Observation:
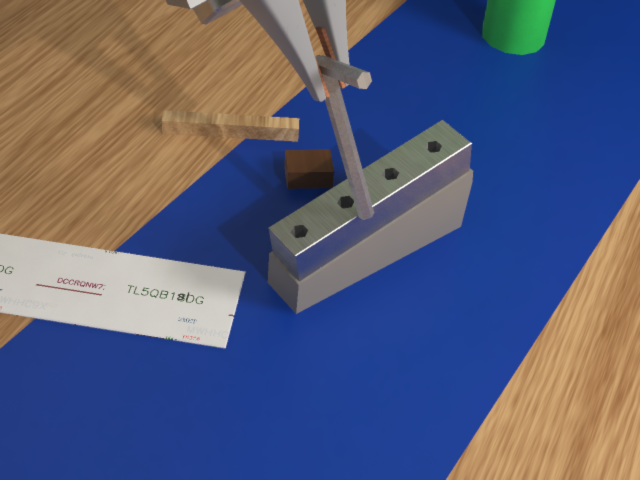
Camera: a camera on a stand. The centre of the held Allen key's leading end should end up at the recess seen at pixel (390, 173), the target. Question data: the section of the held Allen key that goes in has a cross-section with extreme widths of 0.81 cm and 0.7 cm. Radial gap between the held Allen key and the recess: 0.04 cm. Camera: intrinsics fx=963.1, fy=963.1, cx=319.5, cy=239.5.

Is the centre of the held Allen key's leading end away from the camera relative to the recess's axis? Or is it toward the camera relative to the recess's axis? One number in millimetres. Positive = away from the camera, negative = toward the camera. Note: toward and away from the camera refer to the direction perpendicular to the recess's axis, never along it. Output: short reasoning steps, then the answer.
Tip at (366,215), recess at (390,173)
Gap along the axis ≈ 1.3 mm
Pushed straight in, it lands at (366,217)
Its miss has a component of 42.6 px toward the camera
Scale that way ≈ 1.53 px/mm
Offset = 42.6 / 1.53 = 27.8 mm
Final answer: -27.8
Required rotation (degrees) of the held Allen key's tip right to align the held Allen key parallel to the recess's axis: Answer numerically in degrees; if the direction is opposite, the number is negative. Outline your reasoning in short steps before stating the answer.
Tip at (366,215)
50 mm back along its center line: (342,129)
If it were straight, that would be at (363,145)
The difference has a component of 21.0 px left
At about 2.2 px/mm, that's 21.0 / 2.2 = 9.5 mm
Its back end leans asin(9.5 / 50) = 11° that way, so its tip points right
Final answer: -11
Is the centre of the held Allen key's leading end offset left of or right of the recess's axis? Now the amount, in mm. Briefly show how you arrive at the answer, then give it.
Tip at (366,215), recess at (390,173)
Gap along the axis ≈ 1.3 mm
Pushed straight in, it lands at (366,217)
Its miss has a component of 25.2 px left
Scale that way ≈ 2.0 px/mm
Offset = 25.2 / 2.0 = 12.6 mm
Final answer: Left, 12.6 mm
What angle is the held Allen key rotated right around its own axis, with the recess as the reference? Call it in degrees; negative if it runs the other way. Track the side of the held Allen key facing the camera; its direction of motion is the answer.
2
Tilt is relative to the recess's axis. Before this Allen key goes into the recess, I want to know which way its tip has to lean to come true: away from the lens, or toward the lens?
Away from the lens
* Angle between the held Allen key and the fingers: 6°
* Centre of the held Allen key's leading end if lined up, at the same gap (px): (390,172)
